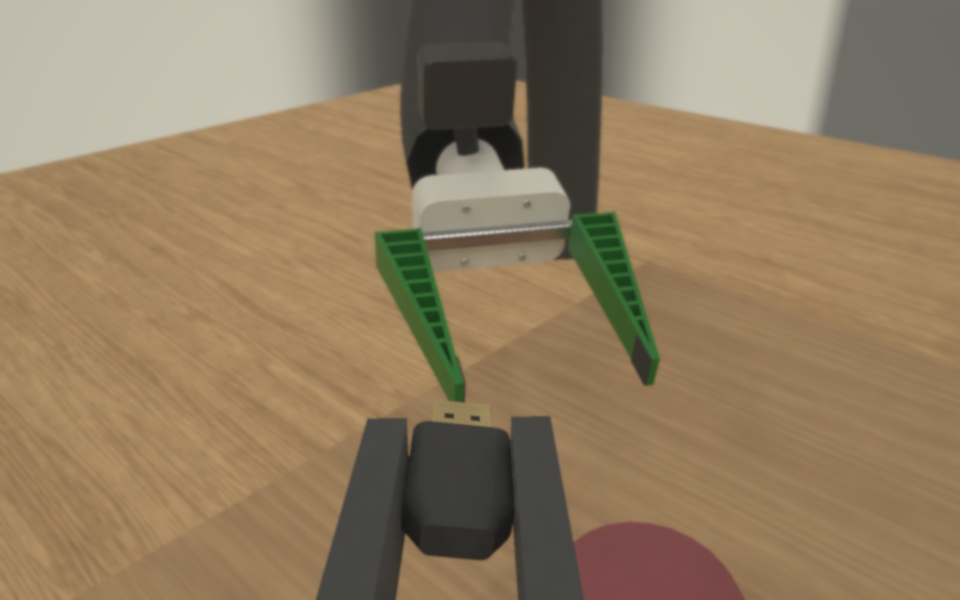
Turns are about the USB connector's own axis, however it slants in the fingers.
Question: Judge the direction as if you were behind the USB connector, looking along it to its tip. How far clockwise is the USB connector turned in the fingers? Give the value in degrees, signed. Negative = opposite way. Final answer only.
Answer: 8

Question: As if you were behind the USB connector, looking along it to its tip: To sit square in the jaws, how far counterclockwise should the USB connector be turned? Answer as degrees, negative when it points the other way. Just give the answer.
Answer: 8

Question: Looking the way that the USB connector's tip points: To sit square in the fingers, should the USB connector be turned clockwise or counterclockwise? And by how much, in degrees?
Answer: Counterclockwise, 8 degrees
